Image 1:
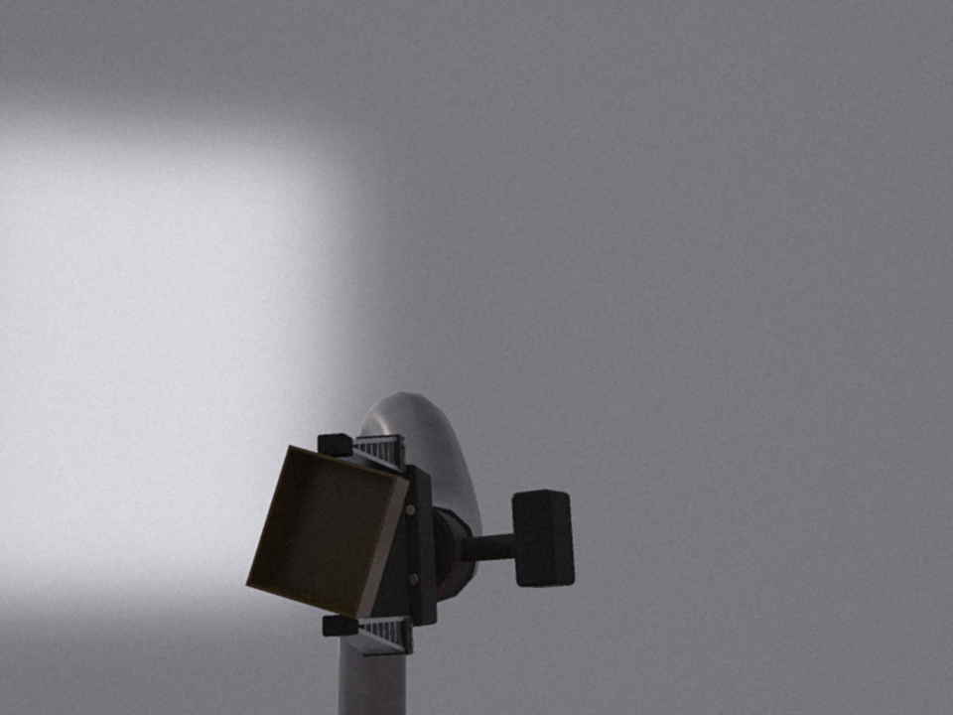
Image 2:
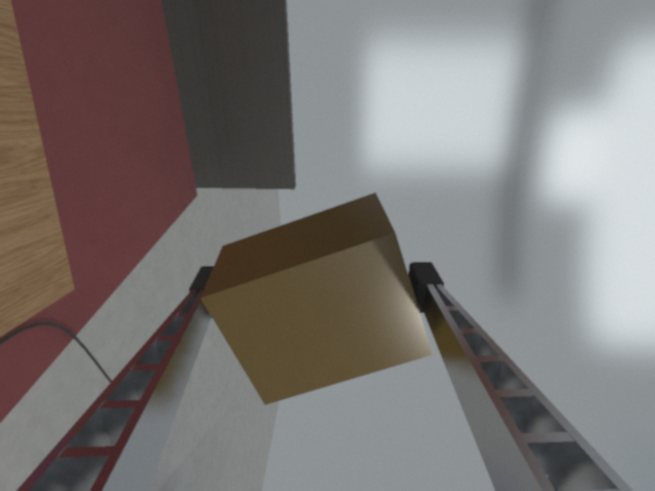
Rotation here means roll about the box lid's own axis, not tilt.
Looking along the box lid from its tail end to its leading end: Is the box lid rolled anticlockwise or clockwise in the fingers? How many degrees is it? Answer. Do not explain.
Anticlockwise, 19°
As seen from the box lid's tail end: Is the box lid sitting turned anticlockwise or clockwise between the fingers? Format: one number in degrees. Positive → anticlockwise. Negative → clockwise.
19
